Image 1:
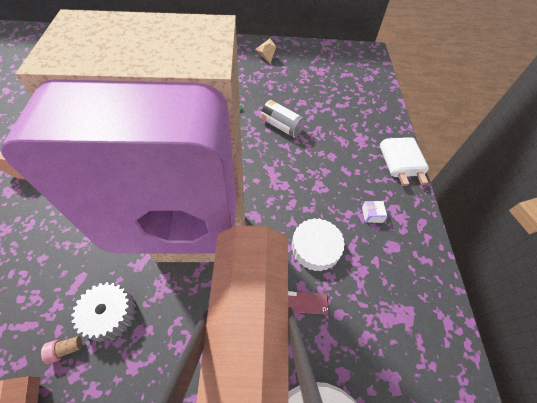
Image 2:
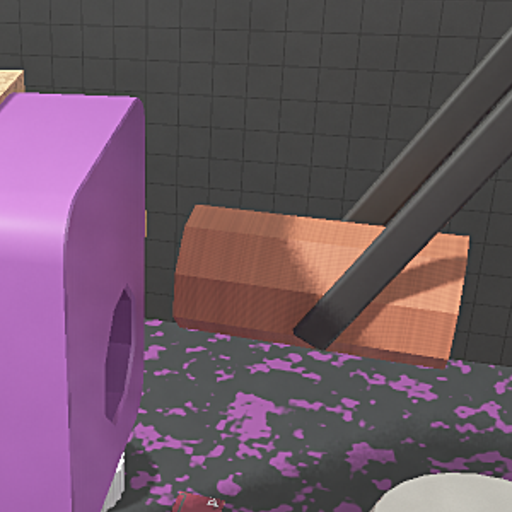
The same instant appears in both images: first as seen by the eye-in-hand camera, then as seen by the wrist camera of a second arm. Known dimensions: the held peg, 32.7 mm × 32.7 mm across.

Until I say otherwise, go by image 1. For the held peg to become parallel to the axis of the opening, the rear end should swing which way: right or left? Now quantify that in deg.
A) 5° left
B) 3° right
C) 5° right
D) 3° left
B

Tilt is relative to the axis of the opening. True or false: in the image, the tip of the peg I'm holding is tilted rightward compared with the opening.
True

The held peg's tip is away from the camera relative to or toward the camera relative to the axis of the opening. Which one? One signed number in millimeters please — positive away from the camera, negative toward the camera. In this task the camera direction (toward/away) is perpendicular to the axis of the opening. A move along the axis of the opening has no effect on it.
-12.0

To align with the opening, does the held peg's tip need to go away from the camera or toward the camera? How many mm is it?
Away, 12.0 mm

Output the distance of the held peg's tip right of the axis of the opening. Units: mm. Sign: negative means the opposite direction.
39.4

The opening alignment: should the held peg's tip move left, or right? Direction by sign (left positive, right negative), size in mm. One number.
39.4

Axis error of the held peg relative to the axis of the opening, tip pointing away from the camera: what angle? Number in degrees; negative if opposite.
-2

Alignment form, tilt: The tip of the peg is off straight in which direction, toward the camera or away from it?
The tip is off straight by 2° toward the camera.
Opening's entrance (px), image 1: (173, 228)
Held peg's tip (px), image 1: (253, 240)
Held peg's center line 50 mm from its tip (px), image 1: (246, 356)
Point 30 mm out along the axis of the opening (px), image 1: (164, 286)
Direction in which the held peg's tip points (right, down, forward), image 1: [0.03, -0.86, 0.51]
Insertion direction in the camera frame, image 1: [-0.02, -0.84, 0.54]
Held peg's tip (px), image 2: (187, 266)
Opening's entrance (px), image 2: (120, 355)
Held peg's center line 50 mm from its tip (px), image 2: (374, 292)
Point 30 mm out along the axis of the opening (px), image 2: (238, 369)
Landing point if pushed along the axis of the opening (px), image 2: (152, 263)
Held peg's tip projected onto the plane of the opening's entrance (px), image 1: (253, 222)

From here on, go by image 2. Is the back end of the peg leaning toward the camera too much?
Yes
